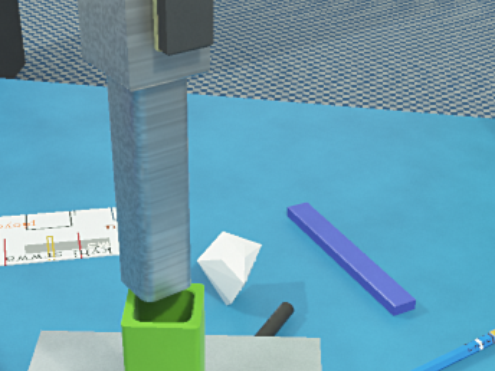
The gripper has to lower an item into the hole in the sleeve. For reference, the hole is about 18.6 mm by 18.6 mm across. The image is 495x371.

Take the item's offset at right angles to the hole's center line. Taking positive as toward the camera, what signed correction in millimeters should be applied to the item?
+6 mm
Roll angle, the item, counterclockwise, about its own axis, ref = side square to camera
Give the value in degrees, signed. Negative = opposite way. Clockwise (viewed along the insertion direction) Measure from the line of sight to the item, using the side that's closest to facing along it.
31
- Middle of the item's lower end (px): (156, 281)
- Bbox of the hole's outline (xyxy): [131, 286, 194, 322]
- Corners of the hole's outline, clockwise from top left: (138, 286), (194, 288), (190, 322), (131, 320)
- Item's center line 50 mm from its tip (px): (149, 143)
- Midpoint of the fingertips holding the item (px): (152, 29)
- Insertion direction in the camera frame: [-0.07, 0.81, 0.58]
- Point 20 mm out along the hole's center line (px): (161, 252)
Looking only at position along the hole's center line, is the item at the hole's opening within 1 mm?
No
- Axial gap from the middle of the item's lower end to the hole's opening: 5 mm
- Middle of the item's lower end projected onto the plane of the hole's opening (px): (156, 294)
